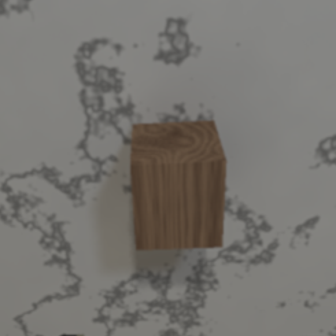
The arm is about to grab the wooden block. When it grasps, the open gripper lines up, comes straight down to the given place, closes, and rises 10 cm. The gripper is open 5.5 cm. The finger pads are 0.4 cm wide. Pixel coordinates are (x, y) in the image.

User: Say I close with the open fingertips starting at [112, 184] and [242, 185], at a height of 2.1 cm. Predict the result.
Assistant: It's held firmly, and lifts cleanly.
